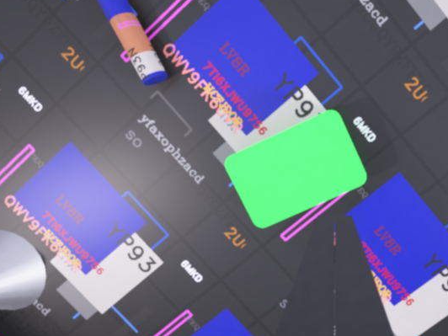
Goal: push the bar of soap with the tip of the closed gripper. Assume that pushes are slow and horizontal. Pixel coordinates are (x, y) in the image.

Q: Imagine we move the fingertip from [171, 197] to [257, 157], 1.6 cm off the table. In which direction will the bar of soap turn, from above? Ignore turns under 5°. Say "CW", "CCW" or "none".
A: CW
